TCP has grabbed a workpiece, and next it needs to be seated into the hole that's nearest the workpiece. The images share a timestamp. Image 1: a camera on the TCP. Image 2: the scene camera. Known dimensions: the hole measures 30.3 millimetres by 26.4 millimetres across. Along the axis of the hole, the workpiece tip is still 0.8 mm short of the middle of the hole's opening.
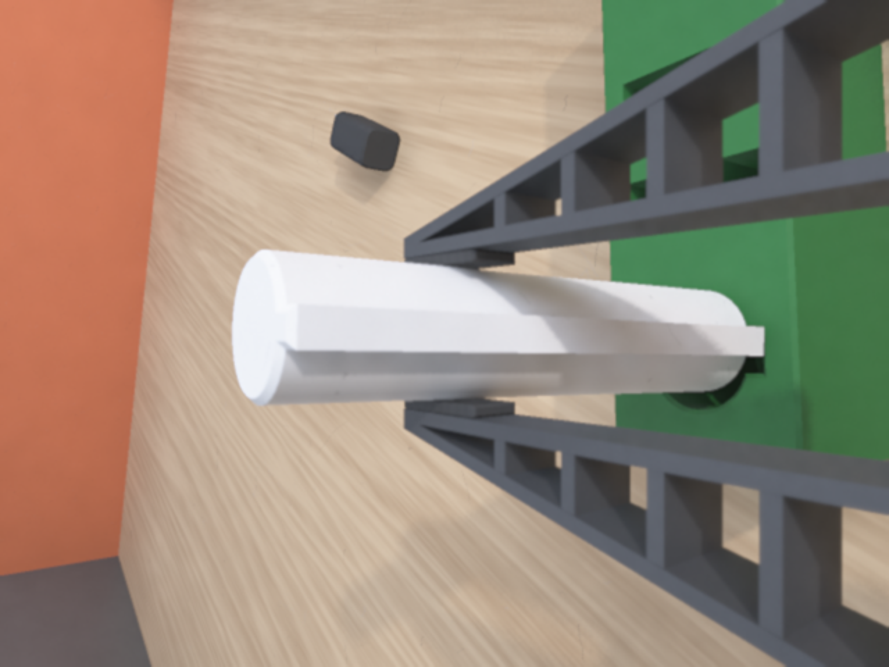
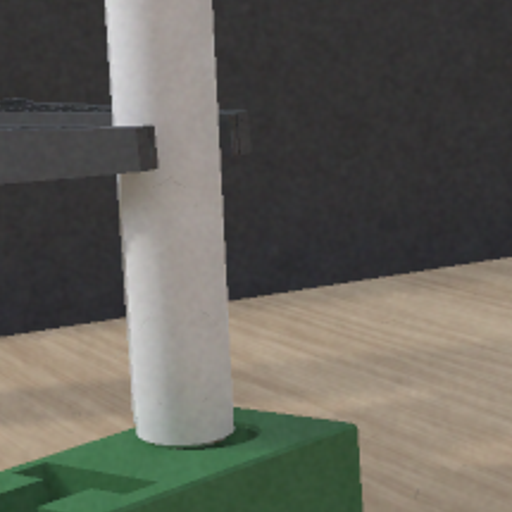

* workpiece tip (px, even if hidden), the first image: (704, 340)
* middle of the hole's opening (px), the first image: (696, 358)
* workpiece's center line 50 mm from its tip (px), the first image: (555, 336)
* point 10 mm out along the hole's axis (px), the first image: (672, 359)
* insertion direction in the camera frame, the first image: [0.81, 0.01, 0.59]
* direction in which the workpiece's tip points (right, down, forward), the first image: [0.84, 0.02, 0.54]
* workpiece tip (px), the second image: (186, 434)
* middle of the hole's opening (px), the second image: (207, 435)
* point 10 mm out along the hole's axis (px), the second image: (203, 397)
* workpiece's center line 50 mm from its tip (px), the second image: (174, 244)
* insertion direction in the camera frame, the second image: [0.08, 0.97, 0.24]
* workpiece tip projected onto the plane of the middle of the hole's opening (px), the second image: (186, 438)
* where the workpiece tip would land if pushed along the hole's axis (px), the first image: (706, 340)
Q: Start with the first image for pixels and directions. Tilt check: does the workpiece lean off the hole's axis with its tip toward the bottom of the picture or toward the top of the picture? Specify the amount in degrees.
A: down, 1.0°
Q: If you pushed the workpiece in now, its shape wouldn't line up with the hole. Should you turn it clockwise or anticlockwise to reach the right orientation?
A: Turn it anticlockwise.
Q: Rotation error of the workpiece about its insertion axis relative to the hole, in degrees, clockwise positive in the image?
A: +2.8
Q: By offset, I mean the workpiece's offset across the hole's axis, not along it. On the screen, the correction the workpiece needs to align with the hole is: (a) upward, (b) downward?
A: (b) downward
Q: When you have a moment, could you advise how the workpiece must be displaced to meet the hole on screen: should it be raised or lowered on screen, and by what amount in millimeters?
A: Lowered, 4.5 mm
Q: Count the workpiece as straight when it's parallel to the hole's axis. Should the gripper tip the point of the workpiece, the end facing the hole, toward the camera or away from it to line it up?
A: Away from it
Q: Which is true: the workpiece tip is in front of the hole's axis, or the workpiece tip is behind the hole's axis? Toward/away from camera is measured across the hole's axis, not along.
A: in front
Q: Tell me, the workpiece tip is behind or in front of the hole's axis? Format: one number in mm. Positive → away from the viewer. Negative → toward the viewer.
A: -3.1
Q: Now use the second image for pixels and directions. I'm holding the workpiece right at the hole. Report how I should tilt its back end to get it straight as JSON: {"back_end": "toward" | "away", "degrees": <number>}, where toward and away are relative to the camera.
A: {"back_end": "away", "degrees": 3.1}
